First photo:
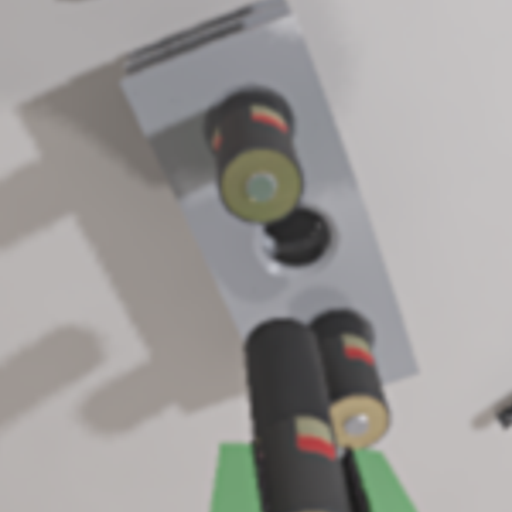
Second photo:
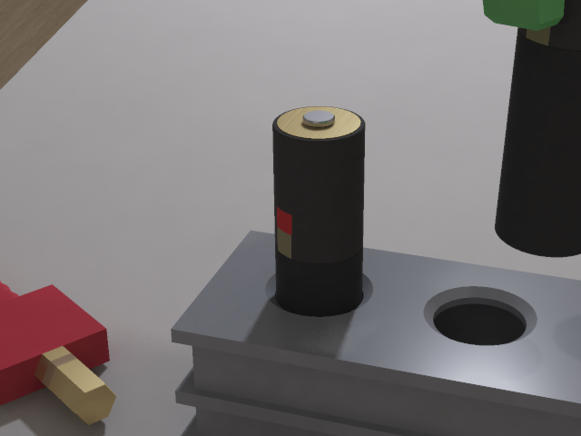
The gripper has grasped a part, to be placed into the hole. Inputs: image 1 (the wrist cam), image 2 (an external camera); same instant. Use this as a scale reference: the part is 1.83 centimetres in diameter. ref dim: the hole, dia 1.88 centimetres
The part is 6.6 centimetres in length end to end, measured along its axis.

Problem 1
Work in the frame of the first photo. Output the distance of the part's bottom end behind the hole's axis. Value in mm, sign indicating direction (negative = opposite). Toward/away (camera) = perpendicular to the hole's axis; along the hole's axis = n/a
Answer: 14.4
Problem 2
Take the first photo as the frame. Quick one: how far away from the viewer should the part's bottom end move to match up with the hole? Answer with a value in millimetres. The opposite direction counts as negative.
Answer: -14.4
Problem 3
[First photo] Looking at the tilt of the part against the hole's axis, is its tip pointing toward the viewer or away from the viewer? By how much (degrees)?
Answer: Toward, 2 degrees
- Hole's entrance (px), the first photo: (296, 240)
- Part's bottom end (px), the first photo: (279, 346)
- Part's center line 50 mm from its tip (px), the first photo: (301, 488)
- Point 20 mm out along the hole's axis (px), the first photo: (305, 277)
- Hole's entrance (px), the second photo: (480, 314)
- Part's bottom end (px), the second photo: (545, 233)
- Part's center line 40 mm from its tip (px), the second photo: (575, 21)
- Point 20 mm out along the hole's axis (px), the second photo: (486, 227)
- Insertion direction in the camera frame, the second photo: [0.01, 0.89, 0.46]
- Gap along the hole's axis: 26.5 mm
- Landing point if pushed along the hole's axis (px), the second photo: (533, 356)
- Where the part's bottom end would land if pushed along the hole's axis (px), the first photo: (271, 293)
